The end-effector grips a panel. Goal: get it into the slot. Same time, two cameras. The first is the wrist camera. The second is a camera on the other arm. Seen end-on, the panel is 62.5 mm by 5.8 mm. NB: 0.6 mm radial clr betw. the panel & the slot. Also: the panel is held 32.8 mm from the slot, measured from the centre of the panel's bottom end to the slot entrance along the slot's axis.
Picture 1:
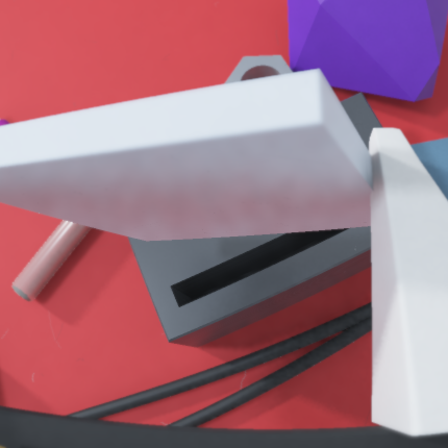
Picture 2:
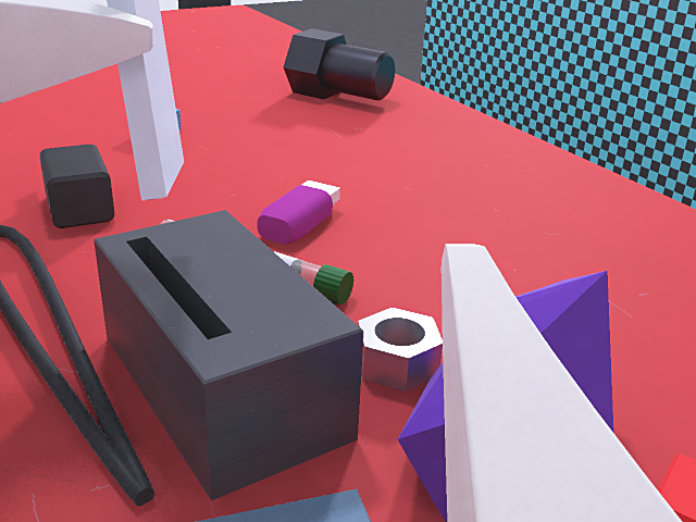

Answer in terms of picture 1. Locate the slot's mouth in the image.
[273, 252]
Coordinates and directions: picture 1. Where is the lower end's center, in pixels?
[262, 222]
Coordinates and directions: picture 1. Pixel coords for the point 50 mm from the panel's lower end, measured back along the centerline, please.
[148, 172]
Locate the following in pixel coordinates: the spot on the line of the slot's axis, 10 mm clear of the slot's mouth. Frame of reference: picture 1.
[270, 244]
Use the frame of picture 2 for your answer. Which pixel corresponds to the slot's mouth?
[173, 282]
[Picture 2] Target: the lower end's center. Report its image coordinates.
[165, 179]
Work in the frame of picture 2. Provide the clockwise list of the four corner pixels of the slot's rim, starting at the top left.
[125, 241], [146, 236], [232, 332], [207, 339]
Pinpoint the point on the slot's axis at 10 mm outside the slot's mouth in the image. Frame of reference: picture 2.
[171, 252]
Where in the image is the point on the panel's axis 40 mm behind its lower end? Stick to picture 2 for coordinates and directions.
[140, 27]
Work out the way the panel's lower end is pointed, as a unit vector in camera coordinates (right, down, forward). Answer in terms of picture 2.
[0.10, 0.96, 0.27]
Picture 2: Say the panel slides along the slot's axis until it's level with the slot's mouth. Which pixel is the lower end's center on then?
[174, 282]
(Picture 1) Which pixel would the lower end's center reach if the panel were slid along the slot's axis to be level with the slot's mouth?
[273, 251]
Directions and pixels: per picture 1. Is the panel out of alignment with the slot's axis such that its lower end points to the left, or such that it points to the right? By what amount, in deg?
right, 14°
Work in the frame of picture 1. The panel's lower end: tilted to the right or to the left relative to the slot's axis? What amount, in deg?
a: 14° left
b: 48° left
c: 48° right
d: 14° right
d
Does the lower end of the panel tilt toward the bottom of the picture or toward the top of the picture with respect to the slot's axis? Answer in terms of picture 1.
up
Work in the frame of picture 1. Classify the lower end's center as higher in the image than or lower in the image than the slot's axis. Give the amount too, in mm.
higher, 0.1 mm
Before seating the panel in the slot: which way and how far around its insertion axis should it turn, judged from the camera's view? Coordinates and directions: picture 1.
counterclockwise 25°
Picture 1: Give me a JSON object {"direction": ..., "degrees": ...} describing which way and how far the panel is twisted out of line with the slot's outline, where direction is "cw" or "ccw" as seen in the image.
{"direction": "cw", "degrees": 25}
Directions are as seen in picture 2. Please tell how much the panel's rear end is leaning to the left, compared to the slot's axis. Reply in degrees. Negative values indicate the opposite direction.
5
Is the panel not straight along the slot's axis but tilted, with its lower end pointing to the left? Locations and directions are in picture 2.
no
